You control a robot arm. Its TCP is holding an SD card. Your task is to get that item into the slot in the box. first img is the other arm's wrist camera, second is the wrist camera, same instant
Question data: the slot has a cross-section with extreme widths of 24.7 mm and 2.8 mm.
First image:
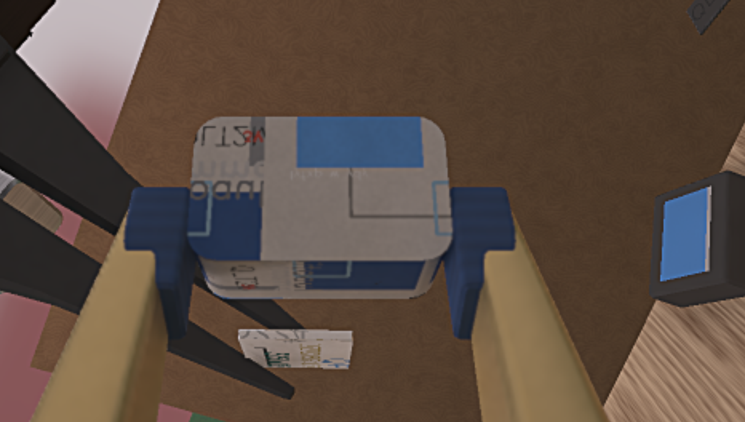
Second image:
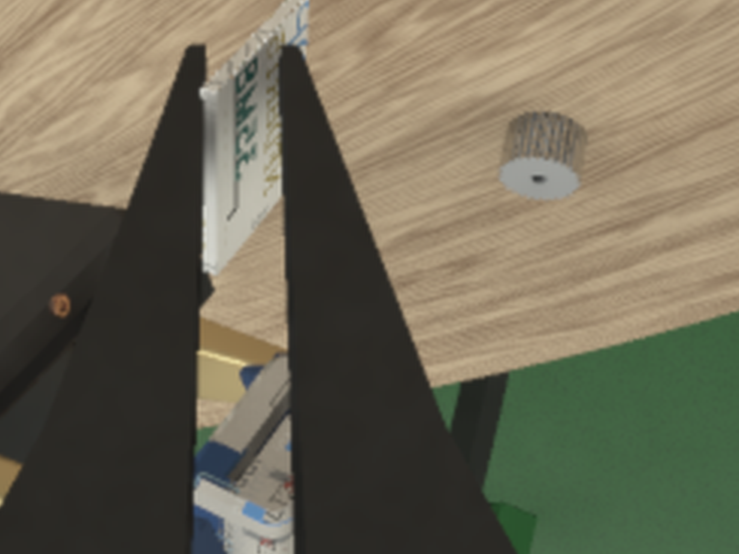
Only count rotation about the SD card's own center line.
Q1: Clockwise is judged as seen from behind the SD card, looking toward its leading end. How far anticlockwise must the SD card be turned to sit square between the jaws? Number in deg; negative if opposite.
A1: 30
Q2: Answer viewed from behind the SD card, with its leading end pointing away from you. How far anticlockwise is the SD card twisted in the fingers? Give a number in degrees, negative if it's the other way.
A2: -30
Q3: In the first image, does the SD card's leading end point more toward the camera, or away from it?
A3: Toward
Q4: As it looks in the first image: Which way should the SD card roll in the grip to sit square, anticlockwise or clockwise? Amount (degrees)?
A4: 30° clockwise
